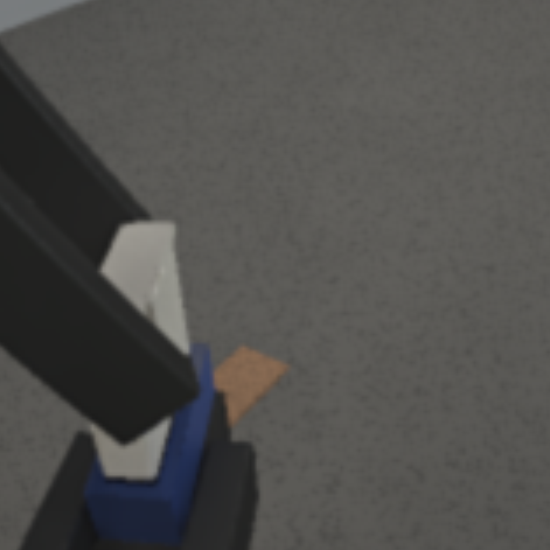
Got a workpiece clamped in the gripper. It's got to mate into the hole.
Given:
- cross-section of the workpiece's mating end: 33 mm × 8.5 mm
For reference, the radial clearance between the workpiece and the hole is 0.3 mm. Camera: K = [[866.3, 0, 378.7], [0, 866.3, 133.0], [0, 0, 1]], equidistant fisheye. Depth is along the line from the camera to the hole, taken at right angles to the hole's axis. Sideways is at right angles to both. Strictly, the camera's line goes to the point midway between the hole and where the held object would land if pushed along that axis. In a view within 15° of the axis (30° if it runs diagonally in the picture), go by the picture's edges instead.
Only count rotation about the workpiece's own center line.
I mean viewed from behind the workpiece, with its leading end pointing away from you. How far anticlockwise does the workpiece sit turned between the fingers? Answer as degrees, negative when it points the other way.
-21

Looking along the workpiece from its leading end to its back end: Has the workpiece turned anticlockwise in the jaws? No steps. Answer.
Yes
